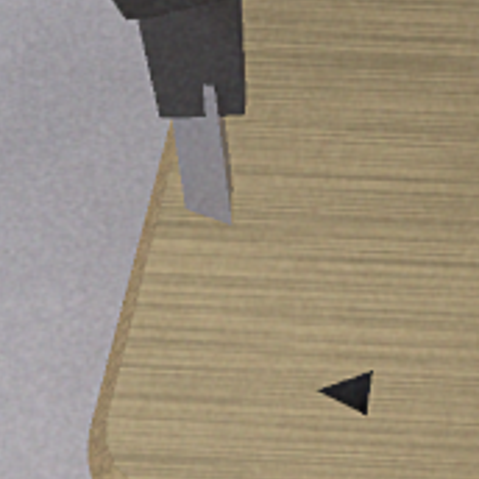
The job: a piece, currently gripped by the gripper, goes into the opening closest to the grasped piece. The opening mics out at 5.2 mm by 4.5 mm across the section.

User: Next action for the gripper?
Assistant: Turn the piece 7° clockwise, as seen from its tail end. Shift the piece 9.3 mm right. Then slide it straight in.
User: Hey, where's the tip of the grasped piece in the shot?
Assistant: [217, 208]
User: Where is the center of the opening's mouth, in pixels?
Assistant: [351, 392]
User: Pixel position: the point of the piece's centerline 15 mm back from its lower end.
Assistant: [196, 51]
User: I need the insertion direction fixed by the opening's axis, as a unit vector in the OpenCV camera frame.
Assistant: [0.00, 0.67, 0.74]
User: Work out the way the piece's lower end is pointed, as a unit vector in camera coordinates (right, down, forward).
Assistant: [0.00, 0.67, 0.74]
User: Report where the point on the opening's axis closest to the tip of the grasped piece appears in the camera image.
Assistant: [337, 194]
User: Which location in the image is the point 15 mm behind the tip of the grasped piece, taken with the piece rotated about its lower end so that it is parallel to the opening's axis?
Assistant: [196, 51]
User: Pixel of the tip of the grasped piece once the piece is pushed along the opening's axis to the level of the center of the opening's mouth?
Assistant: [243, 405]
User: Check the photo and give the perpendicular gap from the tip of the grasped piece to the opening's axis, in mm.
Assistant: 9.3 mm
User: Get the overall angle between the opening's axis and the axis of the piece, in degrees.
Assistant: 0°
